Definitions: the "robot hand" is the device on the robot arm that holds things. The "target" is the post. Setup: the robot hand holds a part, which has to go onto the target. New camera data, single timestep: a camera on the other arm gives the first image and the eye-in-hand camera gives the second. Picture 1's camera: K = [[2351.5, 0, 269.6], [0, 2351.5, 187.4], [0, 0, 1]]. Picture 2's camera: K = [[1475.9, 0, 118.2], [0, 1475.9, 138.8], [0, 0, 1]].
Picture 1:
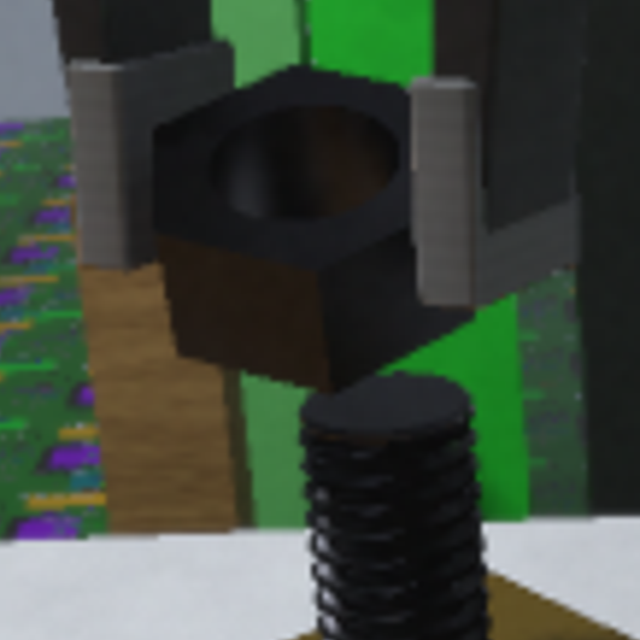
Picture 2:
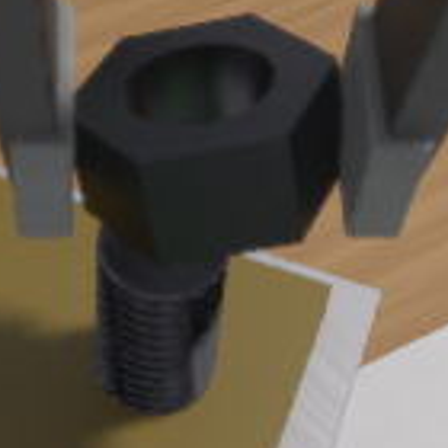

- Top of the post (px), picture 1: [384, 400]
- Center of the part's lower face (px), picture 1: [319, 284]
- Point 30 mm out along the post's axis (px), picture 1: [361, 135]
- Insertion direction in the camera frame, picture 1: [0.10, 0.96, 0.26]
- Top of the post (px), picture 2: [163, 241]
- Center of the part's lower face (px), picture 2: [216, 187]
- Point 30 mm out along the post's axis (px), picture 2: [172, 110]
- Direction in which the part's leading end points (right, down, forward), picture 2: [0.18, 0.82, 0.54]
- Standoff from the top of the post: 13 mm
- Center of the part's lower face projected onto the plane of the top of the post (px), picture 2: [210, 239]
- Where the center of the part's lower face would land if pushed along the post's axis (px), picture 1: [330, 393]
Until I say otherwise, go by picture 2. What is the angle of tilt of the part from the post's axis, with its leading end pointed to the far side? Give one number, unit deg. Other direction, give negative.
-18
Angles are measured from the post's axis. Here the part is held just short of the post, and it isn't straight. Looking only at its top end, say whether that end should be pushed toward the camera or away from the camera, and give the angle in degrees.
Toward the camera, 18°
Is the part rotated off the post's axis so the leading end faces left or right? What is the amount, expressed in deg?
Right, 13°
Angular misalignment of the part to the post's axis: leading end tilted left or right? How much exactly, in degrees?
Right, 13°
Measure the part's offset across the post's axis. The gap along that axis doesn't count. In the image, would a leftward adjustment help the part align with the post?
Yes
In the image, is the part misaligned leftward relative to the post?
No
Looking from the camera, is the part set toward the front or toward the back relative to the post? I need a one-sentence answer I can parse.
It is set toward the back.
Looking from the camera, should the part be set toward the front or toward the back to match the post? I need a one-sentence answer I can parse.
It should be set toward the front.
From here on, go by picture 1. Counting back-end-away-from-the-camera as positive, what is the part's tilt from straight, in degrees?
-22 degrees
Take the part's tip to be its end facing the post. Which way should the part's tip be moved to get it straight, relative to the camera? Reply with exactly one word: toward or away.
toward
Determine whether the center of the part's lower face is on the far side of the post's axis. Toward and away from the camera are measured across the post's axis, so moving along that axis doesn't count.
Yes
